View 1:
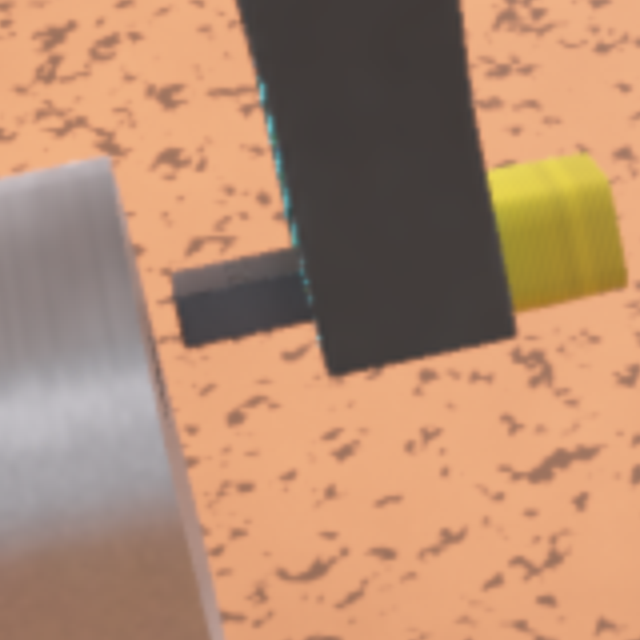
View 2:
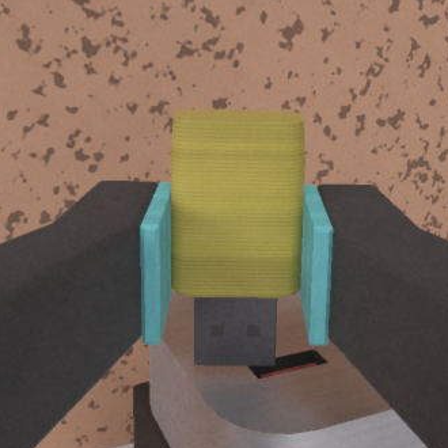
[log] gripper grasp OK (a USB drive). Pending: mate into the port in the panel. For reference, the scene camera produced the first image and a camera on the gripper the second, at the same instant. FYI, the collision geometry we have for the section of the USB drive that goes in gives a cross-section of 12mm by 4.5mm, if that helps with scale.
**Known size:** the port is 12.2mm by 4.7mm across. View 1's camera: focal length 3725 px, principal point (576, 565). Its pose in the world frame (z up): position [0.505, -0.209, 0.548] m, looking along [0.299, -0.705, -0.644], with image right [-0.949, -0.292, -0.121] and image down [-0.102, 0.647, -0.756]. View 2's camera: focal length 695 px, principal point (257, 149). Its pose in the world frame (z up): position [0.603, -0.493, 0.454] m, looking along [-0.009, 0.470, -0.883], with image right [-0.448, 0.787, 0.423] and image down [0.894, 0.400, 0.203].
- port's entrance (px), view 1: (158, 372)
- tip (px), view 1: (176, 310)
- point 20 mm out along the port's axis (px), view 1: (396, 320)
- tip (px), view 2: (234, 358)
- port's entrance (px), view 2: (287, 363)
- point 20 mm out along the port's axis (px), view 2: (291, 241)
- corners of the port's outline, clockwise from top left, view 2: (245, 364), (314, 348), (329, 362), (258, 379)
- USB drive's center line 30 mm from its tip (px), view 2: (238, 165)
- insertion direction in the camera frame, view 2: [-0.02, 0.98, 0.22]
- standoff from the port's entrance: 2.4 mm
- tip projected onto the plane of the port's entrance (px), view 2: (234, 373)
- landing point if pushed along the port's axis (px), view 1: (147, 316)

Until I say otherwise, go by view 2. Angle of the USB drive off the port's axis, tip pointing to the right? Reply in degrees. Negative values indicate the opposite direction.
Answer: 0

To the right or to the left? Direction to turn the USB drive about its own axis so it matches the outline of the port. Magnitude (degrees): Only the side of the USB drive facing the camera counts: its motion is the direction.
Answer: right, 24 deg

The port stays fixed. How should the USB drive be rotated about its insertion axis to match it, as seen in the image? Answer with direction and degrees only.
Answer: counterclockwise 24 degrees

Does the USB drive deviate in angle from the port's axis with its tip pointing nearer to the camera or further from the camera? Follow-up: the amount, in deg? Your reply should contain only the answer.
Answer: 0 deg

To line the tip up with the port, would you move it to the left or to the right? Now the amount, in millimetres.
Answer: right, 8.1 mm

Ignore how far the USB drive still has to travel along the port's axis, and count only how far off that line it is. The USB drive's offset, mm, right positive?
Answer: -8.1 mm

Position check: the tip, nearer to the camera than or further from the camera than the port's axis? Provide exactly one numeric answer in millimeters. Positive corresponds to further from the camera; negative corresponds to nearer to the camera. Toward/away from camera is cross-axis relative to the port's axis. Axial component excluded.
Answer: -3.4

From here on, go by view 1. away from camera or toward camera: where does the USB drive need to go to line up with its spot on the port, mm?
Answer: toward camera, 7.4 mm

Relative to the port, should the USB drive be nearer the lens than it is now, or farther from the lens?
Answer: Nearer
